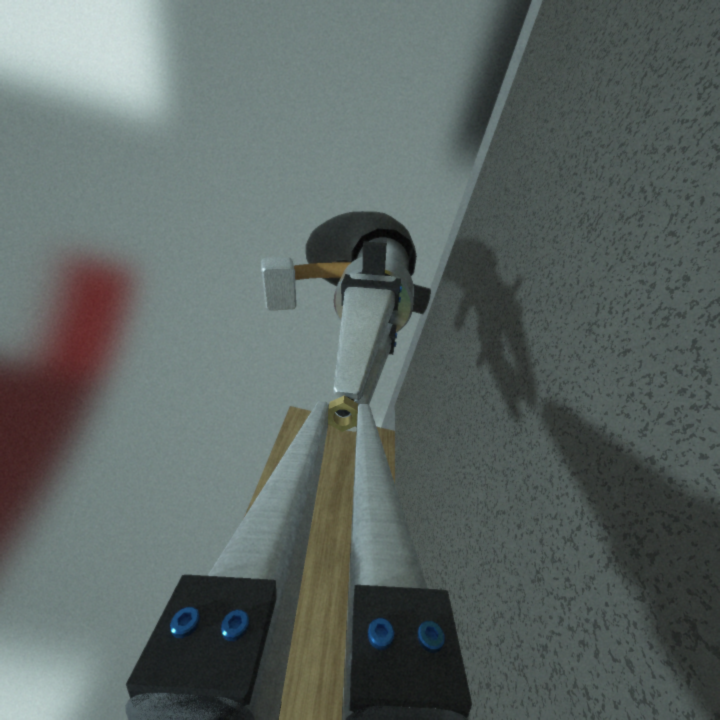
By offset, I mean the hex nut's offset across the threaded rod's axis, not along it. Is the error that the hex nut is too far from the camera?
No
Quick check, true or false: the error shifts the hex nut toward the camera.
True
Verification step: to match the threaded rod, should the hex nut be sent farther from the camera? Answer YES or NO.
YES
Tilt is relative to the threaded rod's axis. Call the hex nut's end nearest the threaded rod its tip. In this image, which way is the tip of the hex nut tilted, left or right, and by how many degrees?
Left, 7 degrees
